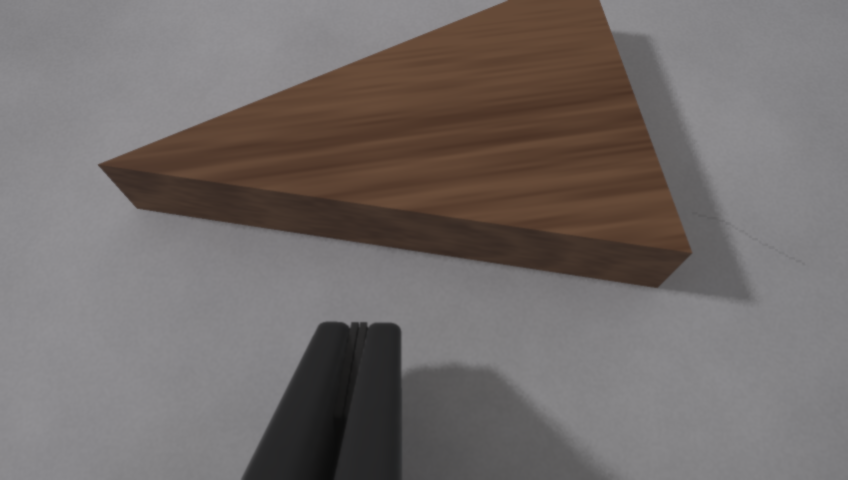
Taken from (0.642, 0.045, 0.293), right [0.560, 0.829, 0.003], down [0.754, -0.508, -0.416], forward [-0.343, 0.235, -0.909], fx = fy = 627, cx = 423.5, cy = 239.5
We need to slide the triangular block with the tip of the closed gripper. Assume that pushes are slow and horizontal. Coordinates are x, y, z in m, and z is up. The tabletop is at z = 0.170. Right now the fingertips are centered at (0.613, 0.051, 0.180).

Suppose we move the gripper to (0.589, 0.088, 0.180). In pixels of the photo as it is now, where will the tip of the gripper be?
(450, 171)

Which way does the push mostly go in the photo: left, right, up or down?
up

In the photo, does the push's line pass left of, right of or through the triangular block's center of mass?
Through it

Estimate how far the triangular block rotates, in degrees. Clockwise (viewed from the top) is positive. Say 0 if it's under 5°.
0
